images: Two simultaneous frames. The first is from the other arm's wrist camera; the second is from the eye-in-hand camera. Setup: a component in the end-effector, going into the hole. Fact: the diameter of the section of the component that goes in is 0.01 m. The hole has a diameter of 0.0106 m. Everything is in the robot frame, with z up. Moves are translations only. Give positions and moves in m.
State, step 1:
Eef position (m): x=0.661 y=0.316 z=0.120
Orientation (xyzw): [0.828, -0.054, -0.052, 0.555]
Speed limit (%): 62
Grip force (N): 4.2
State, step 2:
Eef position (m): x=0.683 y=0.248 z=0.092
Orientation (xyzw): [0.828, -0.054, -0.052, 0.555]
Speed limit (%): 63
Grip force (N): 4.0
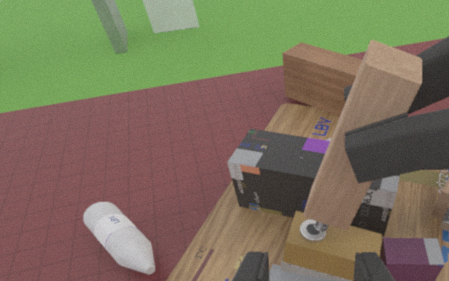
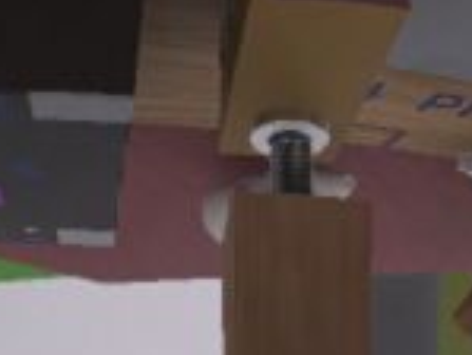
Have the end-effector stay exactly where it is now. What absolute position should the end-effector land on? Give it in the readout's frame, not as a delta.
x=0.683 y=0.248 z=0.092
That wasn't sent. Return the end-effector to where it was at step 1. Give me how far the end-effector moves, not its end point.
x=-0.022 y=0.068 z=0.028
